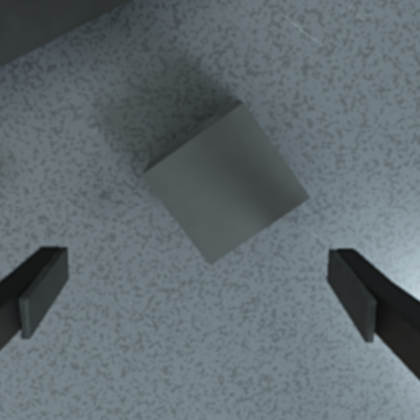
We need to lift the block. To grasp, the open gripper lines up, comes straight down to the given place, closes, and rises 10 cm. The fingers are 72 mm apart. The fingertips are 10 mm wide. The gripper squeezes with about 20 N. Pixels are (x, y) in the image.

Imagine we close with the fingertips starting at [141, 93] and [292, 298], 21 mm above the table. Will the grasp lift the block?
No
